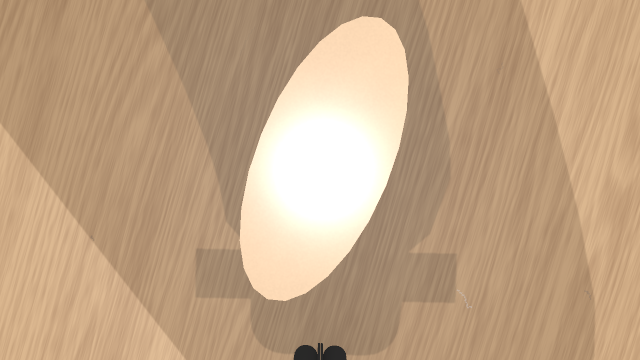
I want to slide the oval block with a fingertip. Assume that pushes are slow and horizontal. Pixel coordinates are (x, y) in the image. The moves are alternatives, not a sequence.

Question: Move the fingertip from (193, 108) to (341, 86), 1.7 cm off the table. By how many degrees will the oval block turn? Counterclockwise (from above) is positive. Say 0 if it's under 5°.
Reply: -31

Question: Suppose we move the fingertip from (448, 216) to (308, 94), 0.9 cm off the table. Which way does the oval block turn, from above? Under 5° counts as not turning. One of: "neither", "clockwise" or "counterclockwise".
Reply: counterclockwise

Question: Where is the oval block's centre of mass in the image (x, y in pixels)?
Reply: (323, 160)

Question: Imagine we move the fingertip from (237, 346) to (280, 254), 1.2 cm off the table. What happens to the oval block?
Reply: It slides along with almost no turn.

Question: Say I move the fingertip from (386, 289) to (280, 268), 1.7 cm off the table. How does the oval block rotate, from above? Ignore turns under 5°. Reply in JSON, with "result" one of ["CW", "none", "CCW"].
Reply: {"result": "CW"}

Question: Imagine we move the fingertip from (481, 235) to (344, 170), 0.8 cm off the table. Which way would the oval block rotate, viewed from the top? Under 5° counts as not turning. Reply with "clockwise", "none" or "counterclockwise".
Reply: none

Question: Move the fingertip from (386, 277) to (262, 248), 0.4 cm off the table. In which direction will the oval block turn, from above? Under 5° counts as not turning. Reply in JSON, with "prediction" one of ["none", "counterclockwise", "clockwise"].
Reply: {"prediction": "clockwise"}

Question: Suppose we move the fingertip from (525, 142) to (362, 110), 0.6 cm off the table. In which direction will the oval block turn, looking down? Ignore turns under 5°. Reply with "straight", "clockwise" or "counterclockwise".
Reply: counterclockwise

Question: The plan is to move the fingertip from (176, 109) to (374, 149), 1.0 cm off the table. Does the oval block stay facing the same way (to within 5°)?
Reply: No

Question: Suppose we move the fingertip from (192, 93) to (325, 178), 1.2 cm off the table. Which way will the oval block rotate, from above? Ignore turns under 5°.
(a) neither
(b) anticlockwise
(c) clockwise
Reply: b

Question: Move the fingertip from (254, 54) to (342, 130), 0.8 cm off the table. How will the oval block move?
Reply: It slides, and turns clockwise by about 30° (seen from above).
